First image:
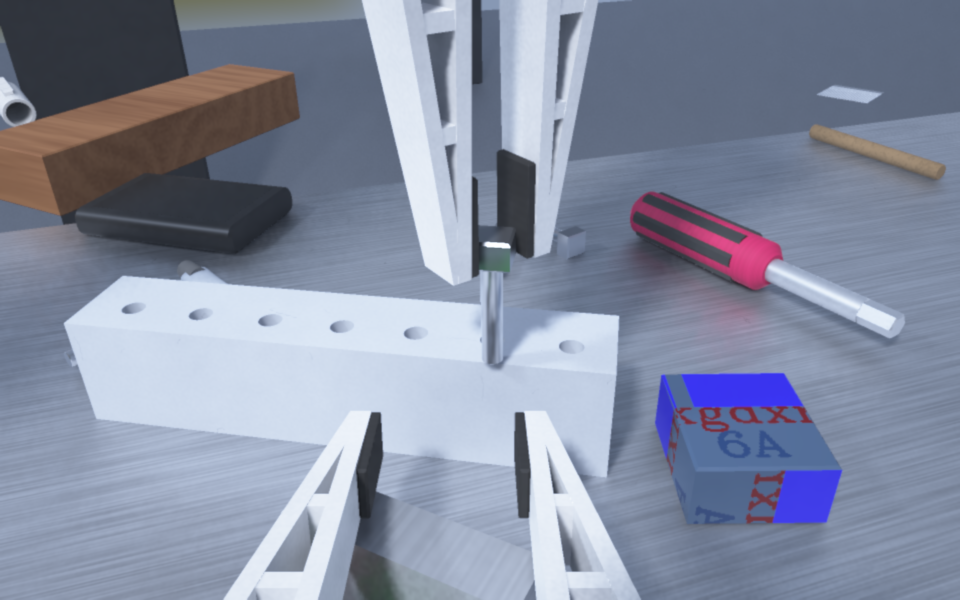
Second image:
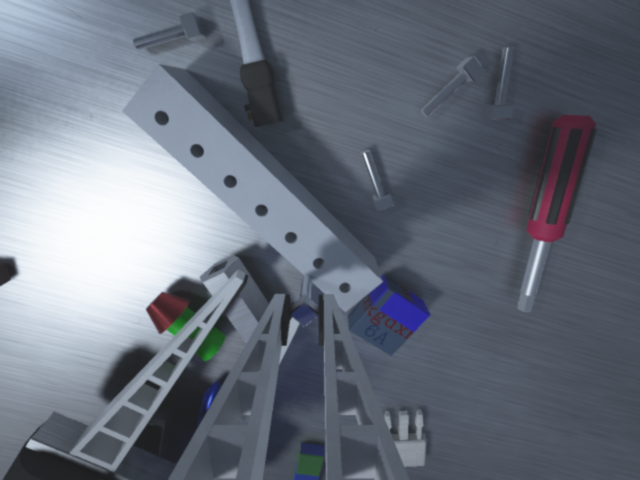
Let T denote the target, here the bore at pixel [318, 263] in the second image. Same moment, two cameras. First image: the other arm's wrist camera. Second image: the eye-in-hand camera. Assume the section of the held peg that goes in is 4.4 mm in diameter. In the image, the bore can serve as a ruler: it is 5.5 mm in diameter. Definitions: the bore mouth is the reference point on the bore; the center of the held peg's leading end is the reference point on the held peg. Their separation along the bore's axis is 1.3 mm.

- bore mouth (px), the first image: (492, 339)
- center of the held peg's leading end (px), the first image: (492, 358)
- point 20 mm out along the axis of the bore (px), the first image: (491, 257)
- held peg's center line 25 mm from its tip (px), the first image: (491, 250)
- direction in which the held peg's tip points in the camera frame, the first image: [0.01, 0.87, 0.50]
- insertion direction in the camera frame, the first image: [0.01, 0.87, 0.50]
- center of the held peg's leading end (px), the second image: (306, 279)
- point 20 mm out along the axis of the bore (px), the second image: (318, 285)
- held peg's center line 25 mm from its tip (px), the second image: (304, 310)
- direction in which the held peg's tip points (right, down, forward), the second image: [0.00, -0.37, 0.93]
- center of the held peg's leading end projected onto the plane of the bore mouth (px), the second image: (306, 278)
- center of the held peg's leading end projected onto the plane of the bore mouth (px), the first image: (492, 364)
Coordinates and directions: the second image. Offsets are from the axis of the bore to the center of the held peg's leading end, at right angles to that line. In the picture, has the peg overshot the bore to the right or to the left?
It has overshot to the left.
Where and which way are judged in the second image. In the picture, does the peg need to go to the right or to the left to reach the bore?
It needs to go to the right.
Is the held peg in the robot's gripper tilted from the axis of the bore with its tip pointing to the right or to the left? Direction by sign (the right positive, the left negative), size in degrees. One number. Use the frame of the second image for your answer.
0
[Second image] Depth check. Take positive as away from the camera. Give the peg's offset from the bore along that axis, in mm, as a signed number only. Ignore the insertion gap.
+8
